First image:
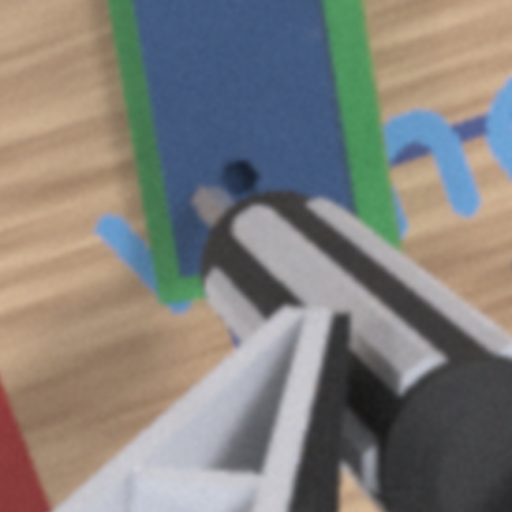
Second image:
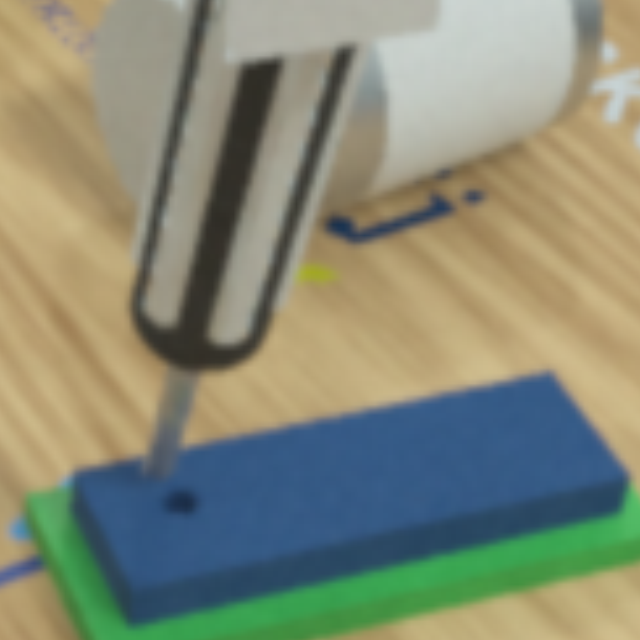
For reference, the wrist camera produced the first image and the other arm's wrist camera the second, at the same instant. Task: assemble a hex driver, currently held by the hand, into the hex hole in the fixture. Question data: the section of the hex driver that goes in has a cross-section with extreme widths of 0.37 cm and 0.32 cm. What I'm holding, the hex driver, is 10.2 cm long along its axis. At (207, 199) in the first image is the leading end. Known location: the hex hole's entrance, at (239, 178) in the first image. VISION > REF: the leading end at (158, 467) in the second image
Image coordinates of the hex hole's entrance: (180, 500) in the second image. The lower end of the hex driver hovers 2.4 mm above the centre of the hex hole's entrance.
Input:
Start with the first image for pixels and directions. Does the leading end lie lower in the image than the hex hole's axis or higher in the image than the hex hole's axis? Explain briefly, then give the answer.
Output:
Leading end at (207, 199), hex hole at (239, 178)
Gap along the axis ≈ 2.4 mm
Pushed straight in, it lands at (211, 196)
Its miss has a component of 17.8 px down in the image
Scale that way ≈ 8.84 px/mm
Offset = 17.8 / 8.84 = 2.0 mm
Final answer: lower
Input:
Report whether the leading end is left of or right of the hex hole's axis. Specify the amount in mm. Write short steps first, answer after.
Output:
Leading end at (207, 199), hex hole at (239, 178)
Gap along the axis ≈ 2.4 mm
Pushed straight in, it lands at (211, 196)
Its miss has a component of 28.5 px left
Scale that way ≈ 9.03 px/mm
Offset = 28.5 / 9.03 = 3.2 mm
Final answer: 3.2 mm left
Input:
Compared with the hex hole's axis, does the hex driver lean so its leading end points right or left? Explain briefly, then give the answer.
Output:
Leading end at (207, 199)
50 mm back along its center line: (316, 302)
If it were straight, that would be at (123, 301)
The difference has a component of 188.1 px right
At about 11.32 px/mm, that's 188.1 / 11.32 = 16.6 mm
Its rear end leans asin(16.6 / 50) = 19° that way, so its leading end points left
Final answer: left
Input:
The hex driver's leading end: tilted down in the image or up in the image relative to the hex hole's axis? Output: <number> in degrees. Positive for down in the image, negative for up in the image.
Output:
-1
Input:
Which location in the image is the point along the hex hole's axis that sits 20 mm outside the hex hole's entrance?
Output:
(212, 211)
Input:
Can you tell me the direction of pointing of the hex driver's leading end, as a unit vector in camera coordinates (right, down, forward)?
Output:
[-0.37, -0.14, 0.92]
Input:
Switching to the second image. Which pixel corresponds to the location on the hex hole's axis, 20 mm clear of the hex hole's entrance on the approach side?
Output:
(194, 364)
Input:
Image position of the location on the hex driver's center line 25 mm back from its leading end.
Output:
(188, 355)
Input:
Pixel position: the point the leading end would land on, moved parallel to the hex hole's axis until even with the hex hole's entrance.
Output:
(156, 483)
